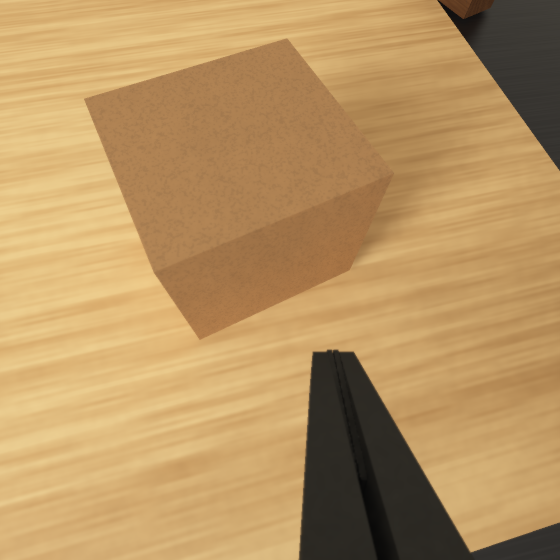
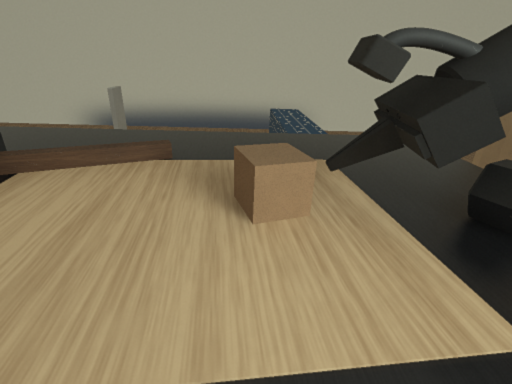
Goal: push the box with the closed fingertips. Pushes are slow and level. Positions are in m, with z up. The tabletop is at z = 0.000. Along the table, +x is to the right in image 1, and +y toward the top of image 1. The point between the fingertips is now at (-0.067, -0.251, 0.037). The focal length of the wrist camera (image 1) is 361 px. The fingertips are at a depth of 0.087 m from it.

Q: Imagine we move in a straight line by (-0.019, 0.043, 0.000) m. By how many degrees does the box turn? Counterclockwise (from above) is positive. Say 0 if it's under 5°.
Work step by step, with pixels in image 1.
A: The push goes from (330, 364) to (256, 214).
In image 1, it goes mostly up.
The center of mass is at (240, 199). Projected to the push's height, it's at (237, 179).
The push's line passes through the center of mass.
Pushing up, through the center of mass, slides it with almost no turn.
Answer: 0

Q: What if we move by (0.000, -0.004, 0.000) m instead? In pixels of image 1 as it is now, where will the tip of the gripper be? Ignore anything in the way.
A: (331, 383)

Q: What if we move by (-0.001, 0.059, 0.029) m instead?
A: (332, 85)

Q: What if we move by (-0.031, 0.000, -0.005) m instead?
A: (205, 368)

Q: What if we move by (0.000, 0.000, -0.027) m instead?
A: (317, 382)

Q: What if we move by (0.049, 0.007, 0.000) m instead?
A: (521, 338)

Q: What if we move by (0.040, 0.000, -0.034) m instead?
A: (435, 385)
